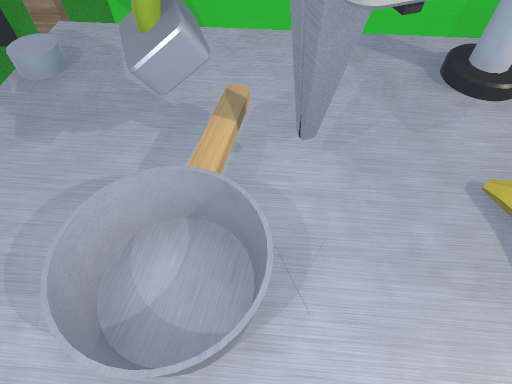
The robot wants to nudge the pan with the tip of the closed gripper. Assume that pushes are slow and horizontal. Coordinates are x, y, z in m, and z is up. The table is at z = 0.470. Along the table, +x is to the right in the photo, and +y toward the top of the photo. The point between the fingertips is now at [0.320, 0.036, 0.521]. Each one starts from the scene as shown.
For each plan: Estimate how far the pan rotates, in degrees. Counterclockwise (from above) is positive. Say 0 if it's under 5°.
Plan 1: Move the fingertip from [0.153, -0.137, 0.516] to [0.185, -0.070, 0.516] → -17
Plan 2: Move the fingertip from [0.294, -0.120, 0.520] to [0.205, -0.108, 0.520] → -41
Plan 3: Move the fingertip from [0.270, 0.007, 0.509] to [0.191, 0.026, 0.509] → 39
